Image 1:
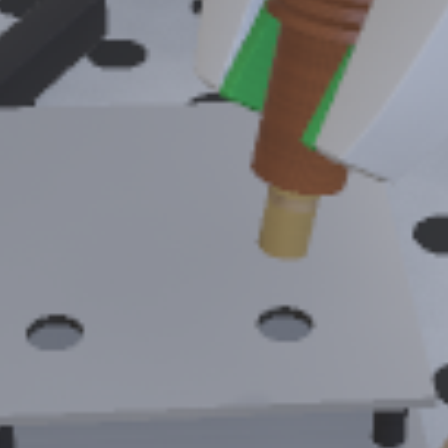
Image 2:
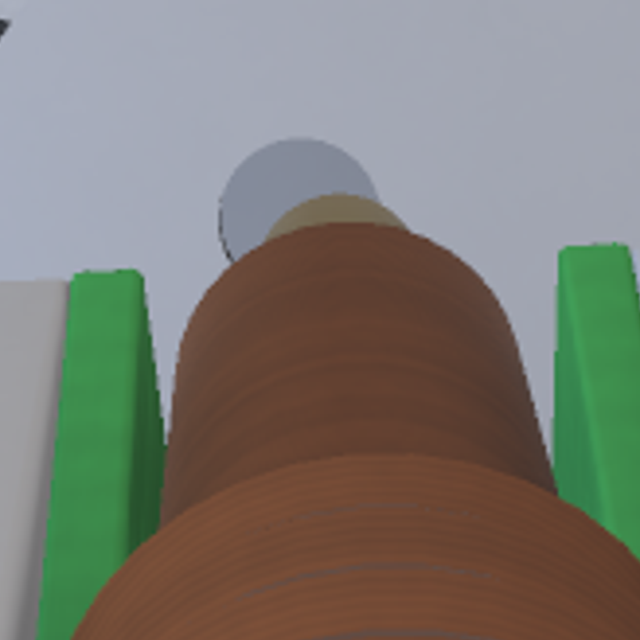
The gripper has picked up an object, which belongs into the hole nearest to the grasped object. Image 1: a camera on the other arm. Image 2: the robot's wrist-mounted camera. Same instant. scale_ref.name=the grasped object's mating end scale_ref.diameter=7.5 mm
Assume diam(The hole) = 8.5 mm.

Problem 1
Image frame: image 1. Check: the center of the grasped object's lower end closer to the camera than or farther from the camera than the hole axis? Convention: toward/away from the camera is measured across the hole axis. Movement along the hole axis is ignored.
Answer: farther

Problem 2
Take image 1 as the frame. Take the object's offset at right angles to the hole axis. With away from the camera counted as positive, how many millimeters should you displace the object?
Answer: -1.8 mm

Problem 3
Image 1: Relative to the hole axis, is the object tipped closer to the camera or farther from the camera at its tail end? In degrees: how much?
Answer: 10.6° farther

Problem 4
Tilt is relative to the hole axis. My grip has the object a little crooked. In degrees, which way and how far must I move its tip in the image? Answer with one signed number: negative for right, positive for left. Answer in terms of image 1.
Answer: -9.8°

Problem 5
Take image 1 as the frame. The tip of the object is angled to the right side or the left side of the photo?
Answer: It is angled to the left side.

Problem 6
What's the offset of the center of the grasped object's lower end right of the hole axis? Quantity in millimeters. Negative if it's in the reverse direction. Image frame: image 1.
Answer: -0.8
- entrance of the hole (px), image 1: (285, 324)
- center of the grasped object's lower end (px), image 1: (281, 248)
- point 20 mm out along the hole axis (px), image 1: (288, 212)
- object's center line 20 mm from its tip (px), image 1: (309, 122)
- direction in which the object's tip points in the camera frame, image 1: [-0.21, 0.89, 0.41]
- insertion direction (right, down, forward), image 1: [-0.04, 0.82, 0.58]
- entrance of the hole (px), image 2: (300, 220)
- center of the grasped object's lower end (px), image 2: (338, 267)
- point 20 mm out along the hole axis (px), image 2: (296, 281)
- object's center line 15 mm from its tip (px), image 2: (351, 421)
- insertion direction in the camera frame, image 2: [0.00, 0.03, 1.00]
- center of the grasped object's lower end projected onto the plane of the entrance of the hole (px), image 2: (336, 231)
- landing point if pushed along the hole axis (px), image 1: (279, 316)
